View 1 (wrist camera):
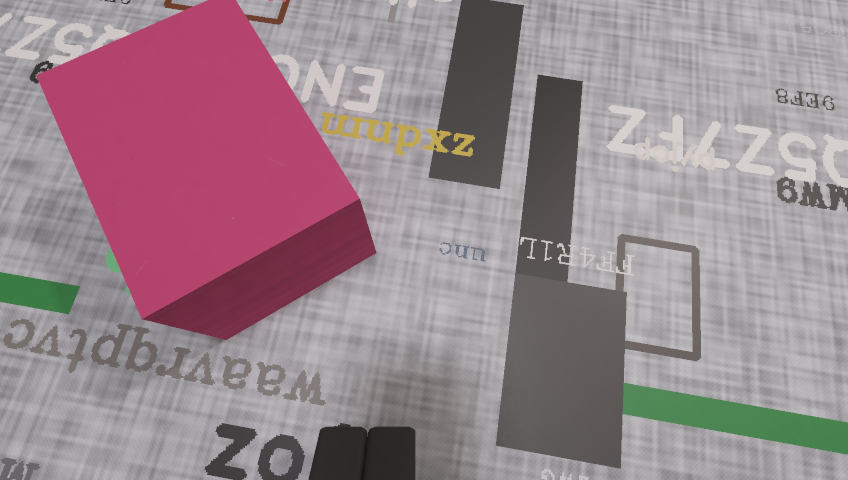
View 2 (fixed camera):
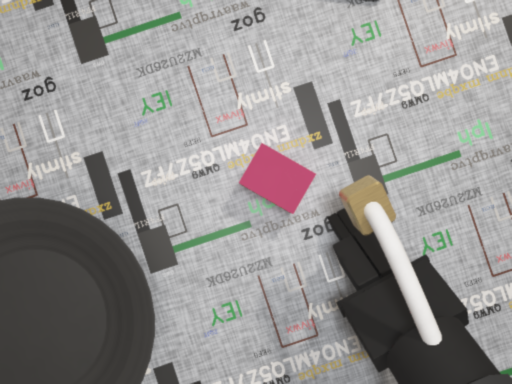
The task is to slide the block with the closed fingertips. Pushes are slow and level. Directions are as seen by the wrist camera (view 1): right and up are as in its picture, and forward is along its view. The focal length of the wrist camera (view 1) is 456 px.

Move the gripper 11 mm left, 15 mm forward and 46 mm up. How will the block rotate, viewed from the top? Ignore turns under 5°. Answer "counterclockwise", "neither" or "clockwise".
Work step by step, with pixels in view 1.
The push goes from (370, 455) to (330, 237).
In view 1, it goes mostly up.
The center of mass is at (228, 175). Projected to the push's height, it's at (240, 189).
The push's line passes right of the center of mass.
Pushing up, right of the center of mass, turns it counterclockwise.
Answer: counterclockwise

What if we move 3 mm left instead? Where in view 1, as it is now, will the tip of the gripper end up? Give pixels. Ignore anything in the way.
(354, 455)
